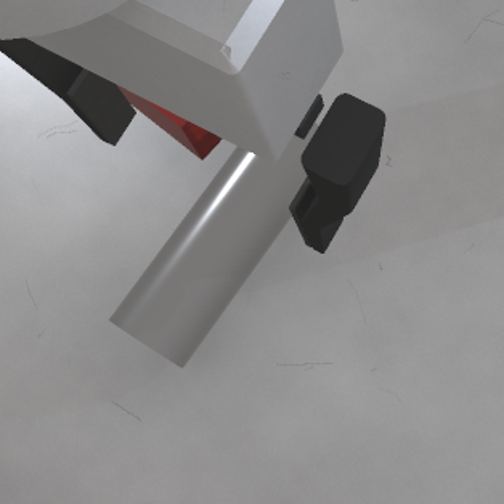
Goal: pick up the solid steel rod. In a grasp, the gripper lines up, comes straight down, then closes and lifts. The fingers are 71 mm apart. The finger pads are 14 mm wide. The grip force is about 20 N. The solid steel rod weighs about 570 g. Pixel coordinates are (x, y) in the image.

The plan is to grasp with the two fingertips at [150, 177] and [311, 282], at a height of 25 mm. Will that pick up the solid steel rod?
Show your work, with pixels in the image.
Way in: clear.
The fingers overlap it by 6 mm from their tips.
They meet a corner or a slope.
That's too steep for friction to hold.
Answer: No.
